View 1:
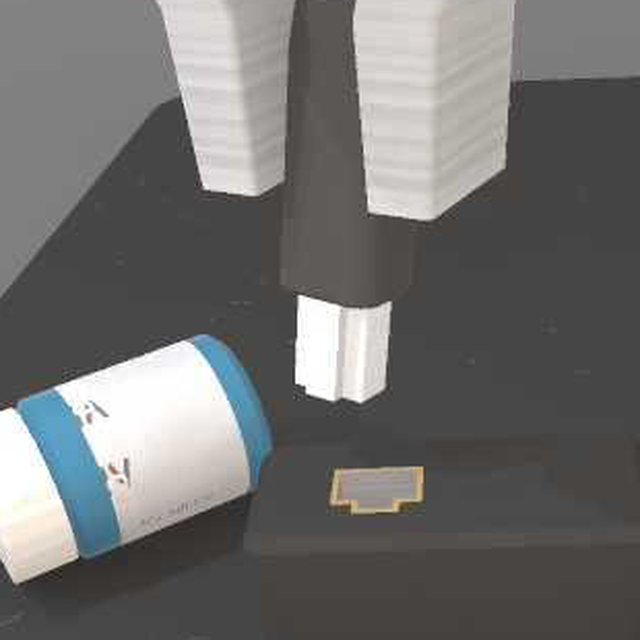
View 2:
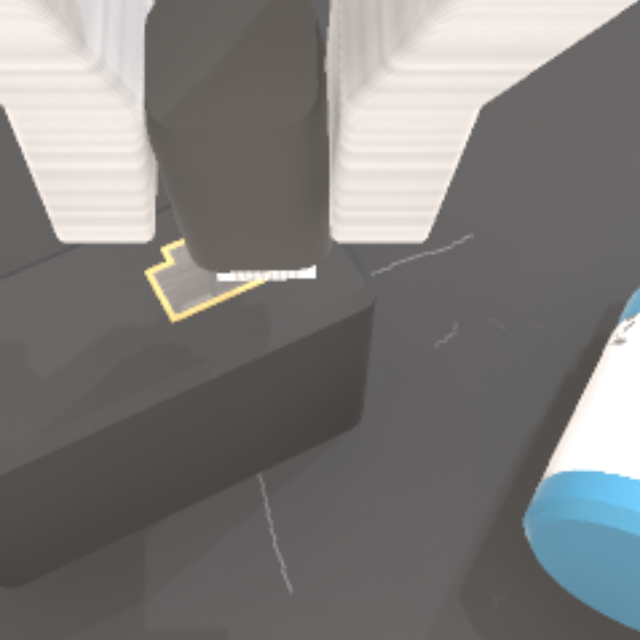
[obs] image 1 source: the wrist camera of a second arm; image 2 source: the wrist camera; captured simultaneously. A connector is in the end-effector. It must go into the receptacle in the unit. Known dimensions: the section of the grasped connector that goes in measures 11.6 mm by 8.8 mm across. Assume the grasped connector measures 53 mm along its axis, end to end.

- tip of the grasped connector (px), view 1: x=339, y=387
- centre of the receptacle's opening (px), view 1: x=377, y=485
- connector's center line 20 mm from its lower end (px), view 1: x=347, y=254
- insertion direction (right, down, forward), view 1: [0.09, 0.76, 0.65]
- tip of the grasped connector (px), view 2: x=267, y=254
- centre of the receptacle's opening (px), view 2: x=206, y=275
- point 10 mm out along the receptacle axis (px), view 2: x=202, y=233
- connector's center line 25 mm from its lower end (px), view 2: x=252, y=177
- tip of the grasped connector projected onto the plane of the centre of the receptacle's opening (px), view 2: x=267, y=307
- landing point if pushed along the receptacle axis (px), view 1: x=349, y=456

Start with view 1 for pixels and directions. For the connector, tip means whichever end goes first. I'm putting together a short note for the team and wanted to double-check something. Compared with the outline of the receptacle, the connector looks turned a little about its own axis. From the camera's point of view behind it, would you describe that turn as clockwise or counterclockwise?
Clockwise

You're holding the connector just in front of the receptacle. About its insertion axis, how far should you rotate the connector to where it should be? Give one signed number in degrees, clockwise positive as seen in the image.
-27°

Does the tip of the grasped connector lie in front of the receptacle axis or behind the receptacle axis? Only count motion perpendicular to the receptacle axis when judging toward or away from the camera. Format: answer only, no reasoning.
behind

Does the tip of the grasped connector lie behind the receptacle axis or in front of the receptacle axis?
behind

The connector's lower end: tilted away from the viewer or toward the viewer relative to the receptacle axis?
toward

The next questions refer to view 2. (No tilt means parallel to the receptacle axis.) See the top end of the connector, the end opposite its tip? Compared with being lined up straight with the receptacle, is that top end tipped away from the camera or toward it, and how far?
Toward the camera, 14 degrees.

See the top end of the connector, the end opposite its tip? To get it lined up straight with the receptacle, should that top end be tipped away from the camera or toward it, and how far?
Away from the camera, 14 degrees.
